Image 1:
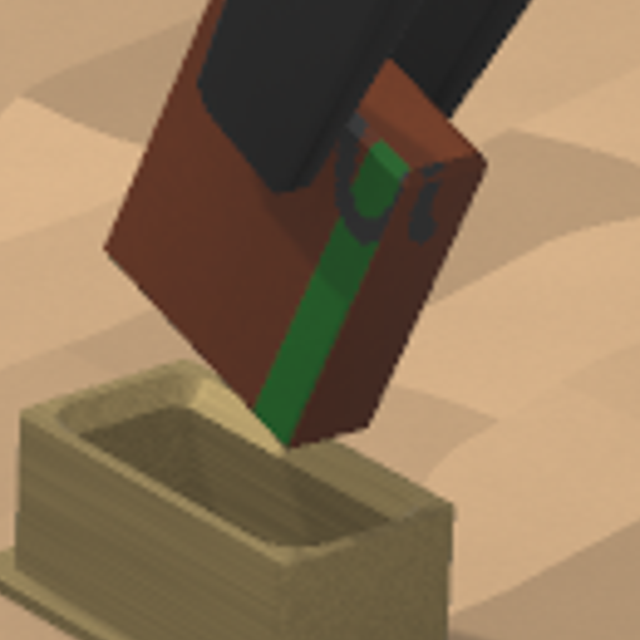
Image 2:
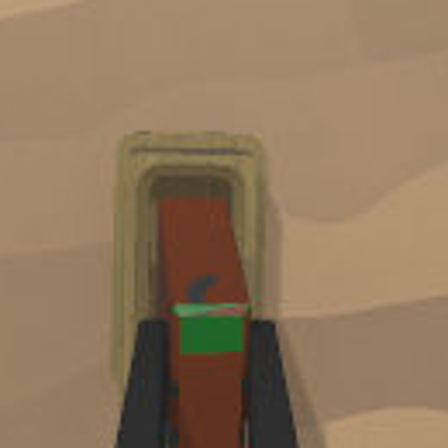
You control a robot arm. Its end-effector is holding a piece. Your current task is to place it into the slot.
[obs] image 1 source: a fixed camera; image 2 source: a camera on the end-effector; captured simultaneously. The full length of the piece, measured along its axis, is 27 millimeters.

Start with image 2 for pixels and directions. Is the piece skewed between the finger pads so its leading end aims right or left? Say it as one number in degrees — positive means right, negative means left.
-5

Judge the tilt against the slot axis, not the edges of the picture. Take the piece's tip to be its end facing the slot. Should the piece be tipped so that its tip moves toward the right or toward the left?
Its tip should move toward the right.

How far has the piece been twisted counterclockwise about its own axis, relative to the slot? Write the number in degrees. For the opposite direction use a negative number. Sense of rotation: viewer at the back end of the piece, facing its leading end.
2

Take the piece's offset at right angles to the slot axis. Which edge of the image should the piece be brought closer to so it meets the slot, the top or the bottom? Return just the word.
bottom

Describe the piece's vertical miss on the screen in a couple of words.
Too far up

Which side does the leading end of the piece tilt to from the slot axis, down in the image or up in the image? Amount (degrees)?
21 degrees up
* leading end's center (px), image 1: [231, 345]
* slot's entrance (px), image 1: [235, 459]
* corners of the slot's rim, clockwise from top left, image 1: [69, 416], [181, 381], [403, 504], [290, 541]
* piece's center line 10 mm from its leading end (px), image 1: [277, 241]
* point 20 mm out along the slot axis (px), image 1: [247, 208]
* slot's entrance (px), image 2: [189, 275]
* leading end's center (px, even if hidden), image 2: [190, 278]
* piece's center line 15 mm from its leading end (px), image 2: [201, 343]
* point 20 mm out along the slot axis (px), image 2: [191, 301]
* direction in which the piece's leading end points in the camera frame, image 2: [-0.09, -0.39, 0.92]
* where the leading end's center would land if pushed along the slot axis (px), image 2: [189, 268]
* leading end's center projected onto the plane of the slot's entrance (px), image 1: [226, 455]

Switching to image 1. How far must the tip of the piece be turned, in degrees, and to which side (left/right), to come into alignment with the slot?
17 degrees, right

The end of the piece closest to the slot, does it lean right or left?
It leans left.

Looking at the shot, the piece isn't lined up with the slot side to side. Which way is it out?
Left

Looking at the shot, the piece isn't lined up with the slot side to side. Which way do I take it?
Right
